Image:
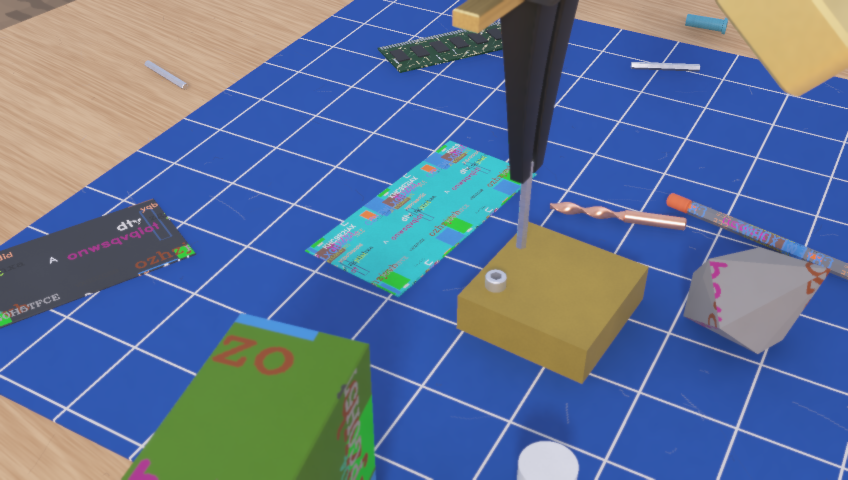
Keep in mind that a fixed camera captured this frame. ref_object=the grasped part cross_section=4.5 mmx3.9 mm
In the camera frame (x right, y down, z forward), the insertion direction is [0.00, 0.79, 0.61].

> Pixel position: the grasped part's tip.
(520, 246)
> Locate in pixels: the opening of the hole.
(496, 275)
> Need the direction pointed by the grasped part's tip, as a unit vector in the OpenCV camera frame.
[-0.01, 0.80, 0.60]
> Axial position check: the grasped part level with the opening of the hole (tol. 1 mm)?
No
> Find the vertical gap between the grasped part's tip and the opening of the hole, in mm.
16.1 mm
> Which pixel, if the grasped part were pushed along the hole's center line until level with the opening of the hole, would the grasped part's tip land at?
(518, 276)
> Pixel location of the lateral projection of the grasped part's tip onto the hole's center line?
(497, 246)
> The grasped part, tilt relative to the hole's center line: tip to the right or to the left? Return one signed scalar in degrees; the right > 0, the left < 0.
0
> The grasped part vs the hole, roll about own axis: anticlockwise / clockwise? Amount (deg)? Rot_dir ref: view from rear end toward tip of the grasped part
Can't tell exactly from this view: somewhere between 28 deg clockwise and 6 deg anticlockwise. A closer look or another angle would help.
